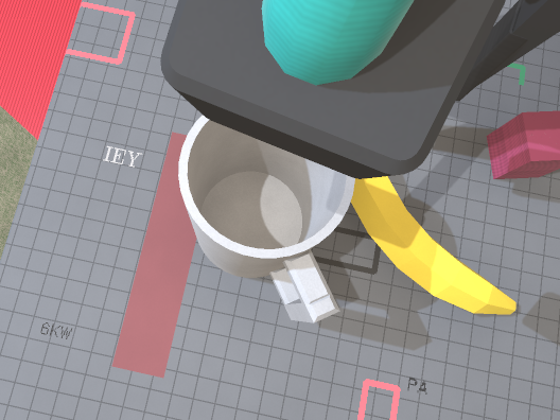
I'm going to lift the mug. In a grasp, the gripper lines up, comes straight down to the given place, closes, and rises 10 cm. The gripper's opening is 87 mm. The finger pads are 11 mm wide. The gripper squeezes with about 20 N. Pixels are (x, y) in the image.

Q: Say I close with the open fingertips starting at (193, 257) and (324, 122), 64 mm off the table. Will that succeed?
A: Yes.
